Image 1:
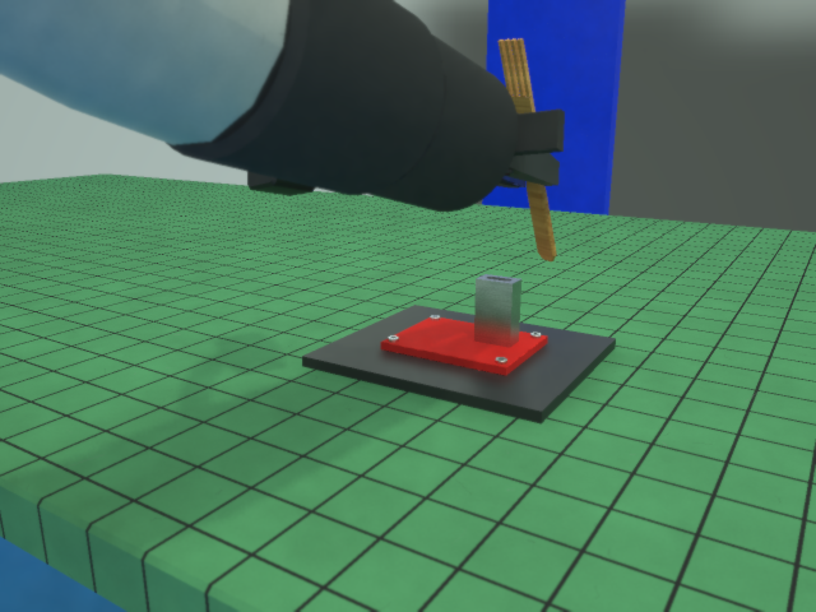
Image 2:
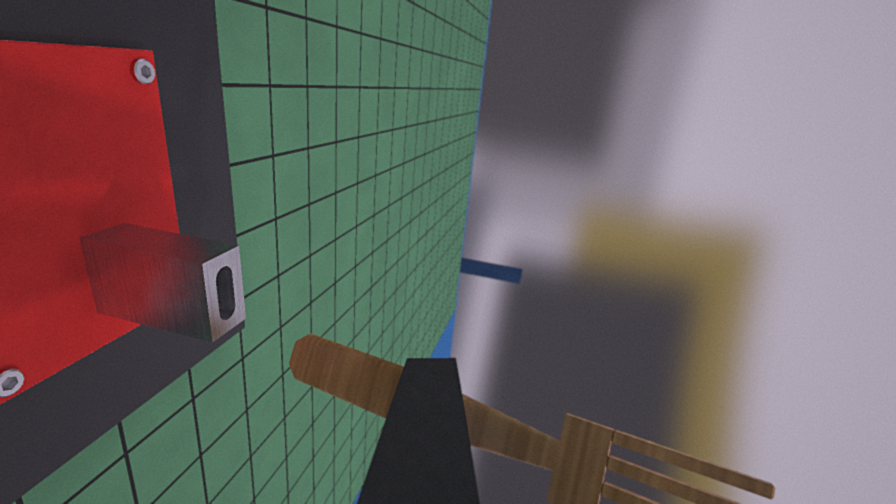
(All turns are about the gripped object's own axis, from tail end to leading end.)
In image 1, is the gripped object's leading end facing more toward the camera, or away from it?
away

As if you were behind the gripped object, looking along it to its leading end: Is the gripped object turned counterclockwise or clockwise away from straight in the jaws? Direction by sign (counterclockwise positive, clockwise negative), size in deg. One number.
-31

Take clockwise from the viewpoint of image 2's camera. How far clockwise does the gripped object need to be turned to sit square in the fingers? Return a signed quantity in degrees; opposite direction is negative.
-31

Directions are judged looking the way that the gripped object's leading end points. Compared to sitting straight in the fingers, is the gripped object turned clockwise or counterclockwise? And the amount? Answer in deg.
clockwise, 31°

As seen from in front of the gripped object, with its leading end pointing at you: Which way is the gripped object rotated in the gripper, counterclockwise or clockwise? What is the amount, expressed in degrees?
counterclockwise, 31°
